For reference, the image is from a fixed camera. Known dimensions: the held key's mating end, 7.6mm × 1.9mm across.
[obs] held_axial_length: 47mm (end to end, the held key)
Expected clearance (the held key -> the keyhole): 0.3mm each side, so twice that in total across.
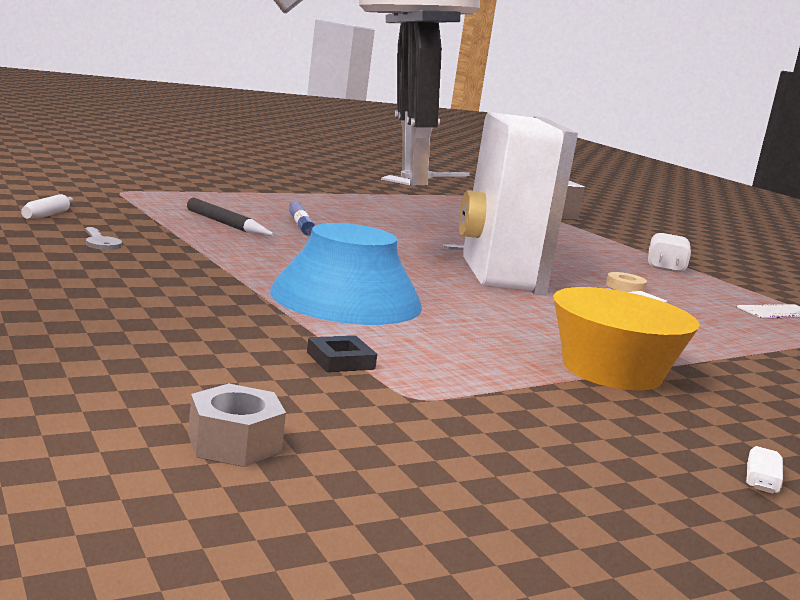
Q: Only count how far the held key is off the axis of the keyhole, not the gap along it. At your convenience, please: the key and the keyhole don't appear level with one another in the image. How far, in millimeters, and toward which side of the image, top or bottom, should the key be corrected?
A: Toward the bottom, 26.7 mm

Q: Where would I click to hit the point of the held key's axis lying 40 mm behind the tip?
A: (411, 174)

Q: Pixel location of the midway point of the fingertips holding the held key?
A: (414, 180)

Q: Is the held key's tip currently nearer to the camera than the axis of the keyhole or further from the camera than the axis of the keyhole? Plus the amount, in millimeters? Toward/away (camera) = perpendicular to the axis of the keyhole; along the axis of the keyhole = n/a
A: Hard to tell from this view: somewhere between 11.0 mm nearer and 4.0 mm further. A closer look or another angle would help.

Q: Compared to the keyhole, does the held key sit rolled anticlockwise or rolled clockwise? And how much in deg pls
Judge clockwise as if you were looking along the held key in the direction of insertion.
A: Unclear from this view: probably between 6° clockwise and 35° anticlockwise. A closer look or another angle would help.

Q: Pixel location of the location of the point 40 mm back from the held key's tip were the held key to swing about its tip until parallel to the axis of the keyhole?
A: (411, 166)

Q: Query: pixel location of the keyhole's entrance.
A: (463, 213)

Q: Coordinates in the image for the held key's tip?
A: (469, 174)

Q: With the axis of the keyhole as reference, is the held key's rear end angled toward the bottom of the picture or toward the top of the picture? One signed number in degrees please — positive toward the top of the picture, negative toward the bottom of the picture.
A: -7
